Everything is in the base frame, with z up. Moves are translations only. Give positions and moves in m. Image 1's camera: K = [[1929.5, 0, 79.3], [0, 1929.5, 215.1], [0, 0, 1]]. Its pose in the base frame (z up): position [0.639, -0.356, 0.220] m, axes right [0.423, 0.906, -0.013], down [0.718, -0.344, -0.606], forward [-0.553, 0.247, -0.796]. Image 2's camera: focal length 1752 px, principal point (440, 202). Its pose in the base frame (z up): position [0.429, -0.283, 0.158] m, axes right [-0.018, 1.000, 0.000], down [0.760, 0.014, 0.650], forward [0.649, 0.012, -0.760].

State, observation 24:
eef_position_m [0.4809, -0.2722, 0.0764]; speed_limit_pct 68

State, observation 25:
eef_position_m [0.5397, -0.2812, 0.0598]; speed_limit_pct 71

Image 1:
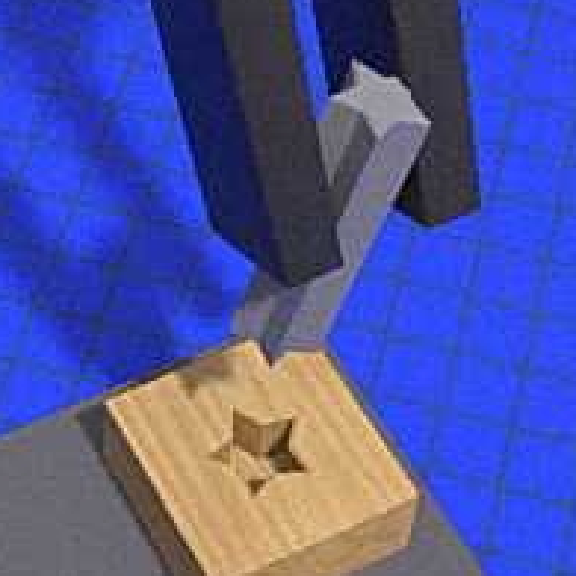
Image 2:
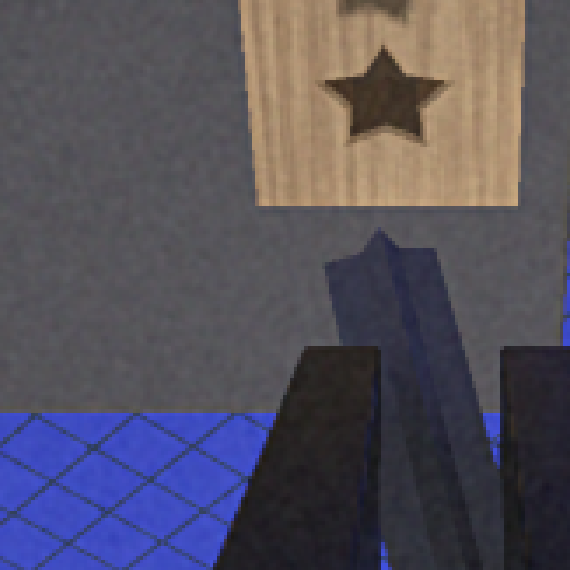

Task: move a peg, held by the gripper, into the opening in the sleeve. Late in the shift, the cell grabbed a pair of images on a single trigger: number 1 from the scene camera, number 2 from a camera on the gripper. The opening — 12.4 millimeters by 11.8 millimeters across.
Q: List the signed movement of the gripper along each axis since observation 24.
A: [0.0588, -0.0090, -0.0166]

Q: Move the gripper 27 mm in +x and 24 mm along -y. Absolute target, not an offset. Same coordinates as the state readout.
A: [0.5667, -0.3052, 0.0598]

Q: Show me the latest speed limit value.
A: 71%
